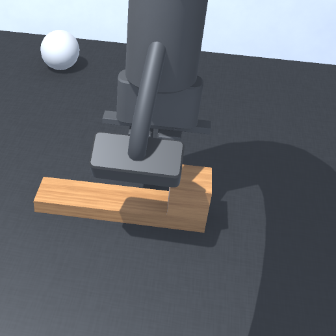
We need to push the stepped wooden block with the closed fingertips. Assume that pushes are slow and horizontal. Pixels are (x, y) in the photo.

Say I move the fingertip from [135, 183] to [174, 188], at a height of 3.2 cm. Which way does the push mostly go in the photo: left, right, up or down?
right

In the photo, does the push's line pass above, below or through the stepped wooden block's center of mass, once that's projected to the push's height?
Through it

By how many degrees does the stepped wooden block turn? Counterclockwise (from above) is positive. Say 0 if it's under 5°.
0
